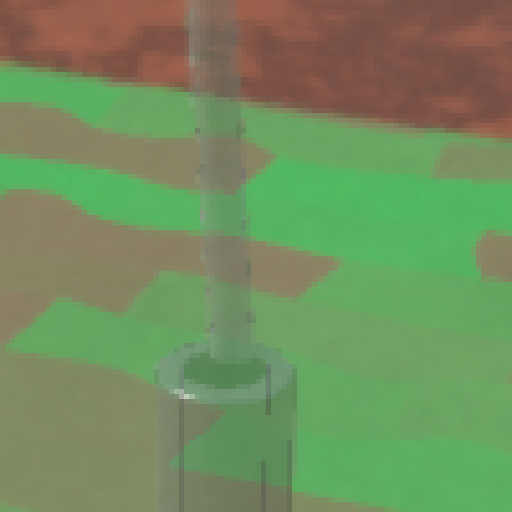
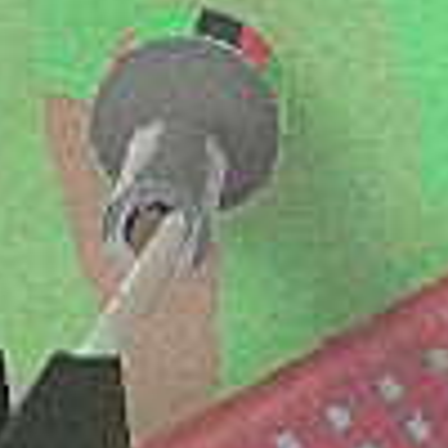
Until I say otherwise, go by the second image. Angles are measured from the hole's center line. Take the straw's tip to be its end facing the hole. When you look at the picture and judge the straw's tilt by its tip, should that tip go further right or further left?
The tip should go further left.

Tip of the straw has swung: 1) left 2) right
2

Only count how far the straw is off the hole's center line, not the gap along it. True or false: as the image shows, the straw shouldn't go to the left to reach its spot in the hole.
False

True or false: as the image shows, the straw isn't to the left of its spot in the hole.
True

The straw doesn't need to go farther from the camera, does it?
Yes, it does.
